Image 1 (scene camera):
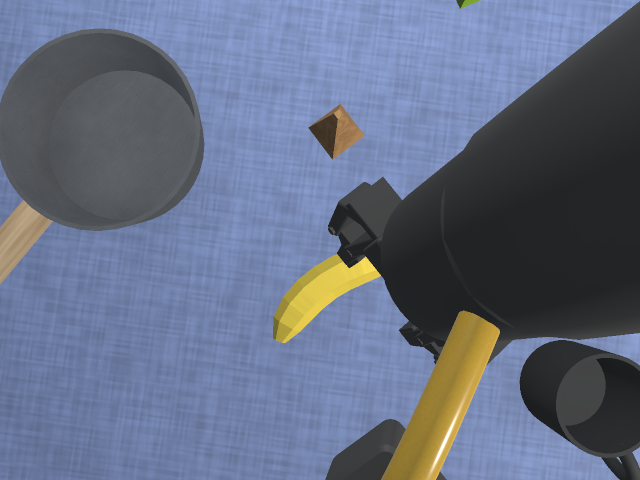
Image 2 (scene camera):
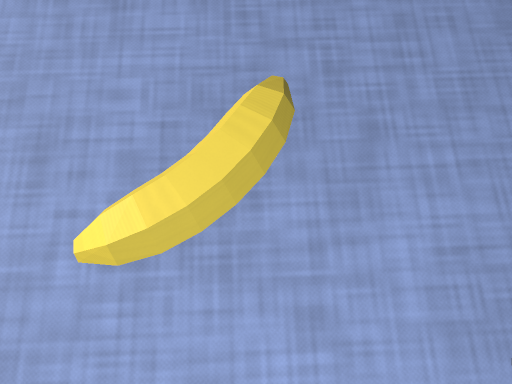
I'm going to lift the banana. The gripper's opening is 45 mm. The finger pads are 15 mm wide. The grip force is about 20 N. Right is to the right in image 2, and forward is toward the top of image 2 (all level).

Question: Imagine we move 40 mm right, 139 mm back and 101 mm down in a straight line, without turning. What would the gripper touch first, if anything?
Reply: Nothing
